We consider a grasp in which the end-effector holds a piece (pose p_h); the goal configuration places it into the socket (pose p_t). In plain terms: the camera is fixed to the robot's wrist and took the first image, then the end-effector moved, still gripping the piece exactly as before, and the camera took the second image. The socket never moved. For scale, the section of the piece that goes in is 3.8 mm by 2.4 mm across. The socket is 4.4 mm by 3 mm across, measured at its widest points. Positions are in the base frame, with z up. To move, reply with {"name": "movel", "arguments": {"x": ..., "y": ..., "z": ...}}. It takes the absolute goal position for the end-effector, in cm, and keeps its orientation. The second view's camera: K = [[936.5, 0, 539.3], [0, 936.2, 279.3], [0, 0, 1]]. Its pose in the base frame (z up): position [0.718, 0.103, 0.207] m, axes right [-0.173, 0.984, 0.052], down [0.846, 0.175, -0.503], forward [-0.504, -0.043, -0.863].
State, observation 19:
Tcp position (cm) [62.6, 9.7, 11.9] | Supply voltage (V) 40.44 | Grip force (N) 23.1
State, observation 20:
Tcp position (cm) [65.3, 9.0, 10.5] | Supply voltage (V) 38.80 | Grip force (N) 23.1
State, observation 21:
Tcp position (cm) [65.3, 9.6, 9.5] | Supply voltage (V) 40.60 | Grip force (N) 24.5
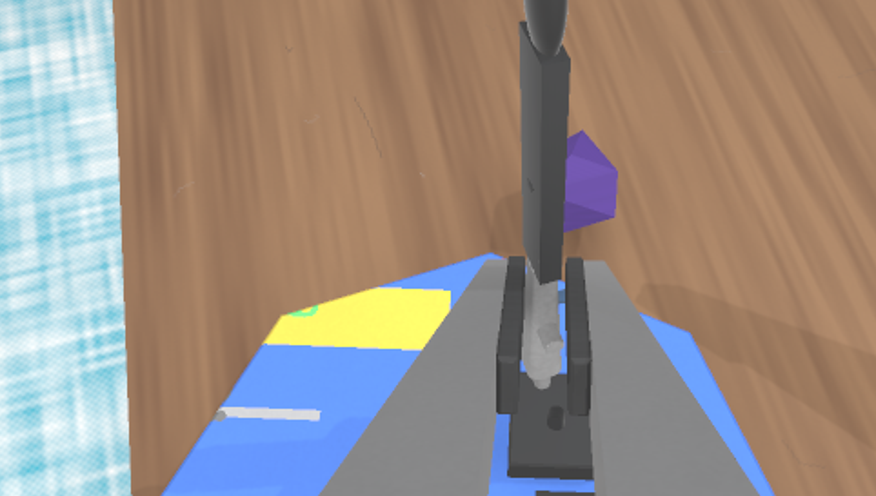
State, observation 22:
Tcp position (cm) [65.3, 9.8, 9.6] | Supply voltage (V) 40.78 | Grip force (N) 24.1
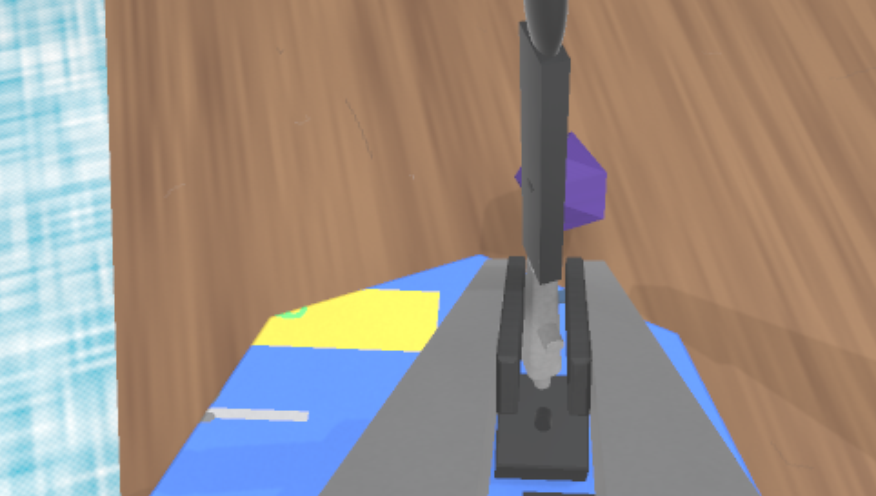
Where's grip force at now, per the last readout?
24.1 N
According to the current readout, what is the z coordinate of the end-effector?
9.6
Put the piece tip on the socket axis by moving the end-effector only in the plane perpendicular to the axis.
{"name": "movel", "arguments": {"x": 65.3, "y": 9.9, "z": 9.6}}
